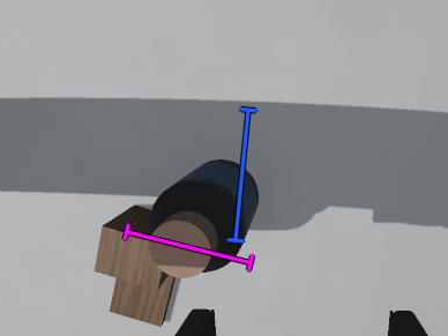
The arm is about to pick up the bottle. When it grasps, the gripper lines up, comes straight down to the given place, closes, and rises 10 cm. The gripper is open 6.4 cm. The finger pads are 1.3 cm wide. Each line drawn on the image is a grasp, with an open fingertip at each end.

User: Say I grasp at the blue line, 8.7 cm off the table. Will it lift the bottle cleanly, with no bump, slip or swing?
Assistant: No
